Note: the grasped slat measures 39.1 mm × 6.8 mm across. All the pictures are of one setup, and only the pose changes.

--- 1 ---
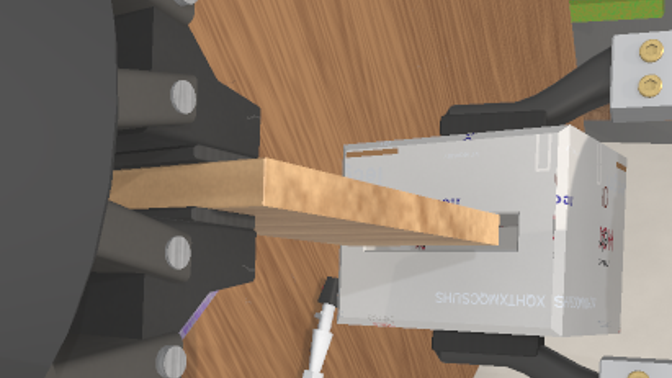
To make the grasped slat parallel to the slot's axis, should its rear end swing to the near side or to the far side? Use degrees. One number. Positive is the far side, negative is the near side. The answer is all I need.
0
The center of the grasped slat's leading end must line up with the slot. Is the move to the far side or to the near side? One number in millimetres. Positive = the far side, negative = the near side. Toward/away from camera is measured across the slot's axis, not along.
1
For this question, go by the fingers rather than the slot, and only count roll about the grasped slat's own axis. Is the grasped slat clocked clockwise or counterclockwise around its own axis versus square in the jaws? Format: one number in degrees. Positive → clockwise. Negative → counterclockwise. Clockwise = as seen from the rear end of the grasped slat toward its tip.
0
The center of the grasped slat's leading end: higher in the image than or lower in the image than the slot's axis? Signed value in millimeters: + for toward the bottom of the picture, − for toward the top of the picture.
0
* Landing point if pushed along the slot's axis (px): [438, 234]

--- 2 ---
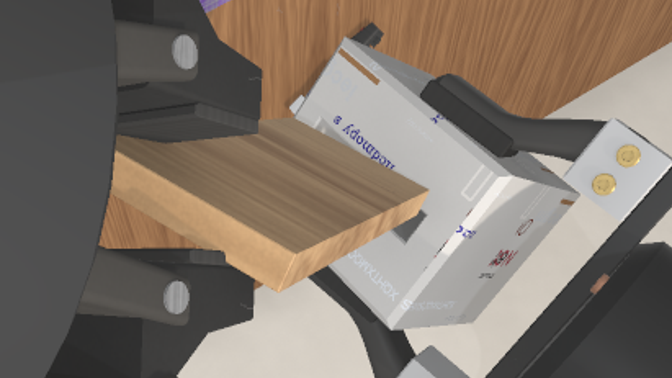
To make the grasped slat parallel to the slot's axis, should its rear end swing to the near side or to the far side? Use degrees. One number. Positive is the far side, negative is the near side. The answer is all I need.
16
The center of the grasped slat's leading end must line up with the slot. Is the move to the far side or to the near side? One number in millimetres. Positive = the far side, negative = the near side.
2
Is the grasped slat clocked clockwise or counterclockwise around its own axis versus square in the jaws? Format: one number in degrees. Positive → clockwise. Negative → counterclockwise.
29
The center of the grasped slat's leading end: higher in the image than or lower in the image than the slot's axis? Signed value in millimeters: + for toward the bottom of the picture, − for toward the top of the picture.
-3
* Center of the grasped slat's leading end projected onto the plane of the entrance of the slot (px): [369, 168]
